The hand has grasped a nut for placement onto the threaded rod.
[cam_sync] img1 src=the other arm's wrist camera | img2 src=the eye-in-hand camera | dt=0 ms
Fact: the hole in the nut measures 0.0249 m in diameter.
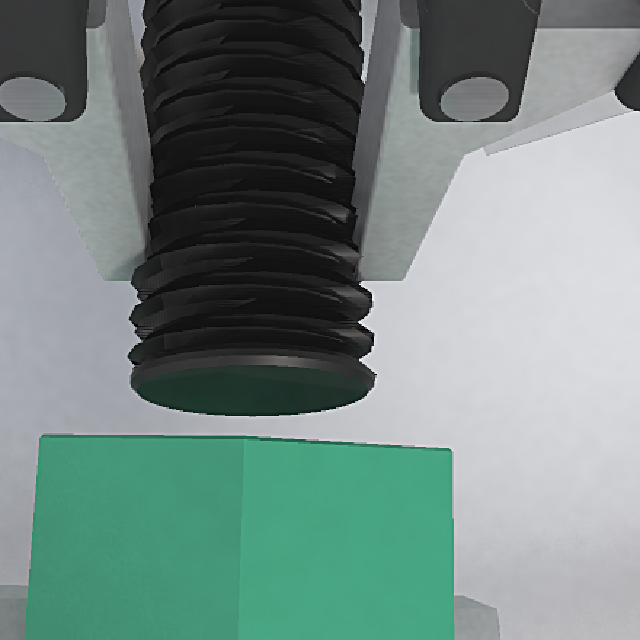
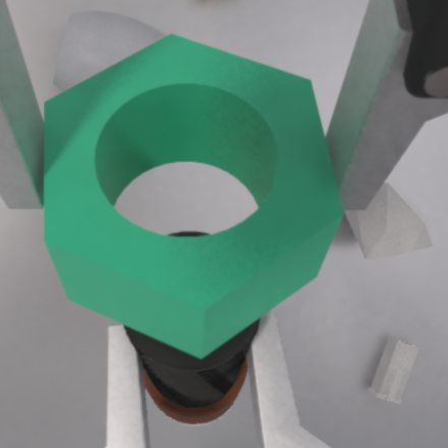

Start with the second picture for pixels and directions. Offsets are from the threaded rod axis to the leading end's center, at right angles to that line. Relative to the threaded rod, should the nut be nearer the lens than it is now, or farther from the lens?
Nearer
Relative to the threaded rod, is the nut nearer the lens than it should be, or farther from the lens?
Farther
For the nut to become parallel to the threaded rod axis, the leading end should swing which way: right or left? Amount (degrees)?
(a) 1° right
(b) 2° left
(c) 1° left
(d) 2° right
d
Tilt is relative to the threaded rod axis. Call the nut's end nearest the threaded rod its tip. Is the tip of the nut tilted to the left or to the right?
The tip is tilted to the left.
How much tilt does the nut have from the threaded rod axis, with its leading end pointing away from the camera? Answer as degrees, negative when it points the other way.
-8
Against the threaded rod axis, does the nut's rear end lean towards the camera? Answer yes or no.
no
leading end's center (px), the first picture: (247, 445)
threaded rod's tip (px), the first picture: (252, 393)
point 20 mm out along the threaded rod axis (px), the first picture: (252, 617)
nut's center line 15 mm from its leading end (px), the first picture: (241, 595)
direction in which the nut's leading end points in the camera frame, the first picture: [0.03, -0.98, 0.20]
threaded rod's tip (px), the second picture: (189, 297)
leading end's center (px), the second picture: (185, 226)
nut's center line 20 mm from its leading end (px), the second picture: (186, 156)
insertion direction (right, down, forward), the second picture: [0.04, 0.35, 0.93]
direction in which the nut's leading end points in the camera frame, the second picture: [0.02, 0.48, 0.88]
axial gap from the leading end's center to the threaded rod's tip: 3 mm
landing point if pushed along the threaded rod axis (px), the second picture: (186, 232)
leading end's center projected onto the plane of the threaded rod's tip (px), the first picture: (247, 416)
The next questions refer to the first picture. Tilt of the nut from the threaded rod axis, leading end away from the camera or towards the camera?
towards
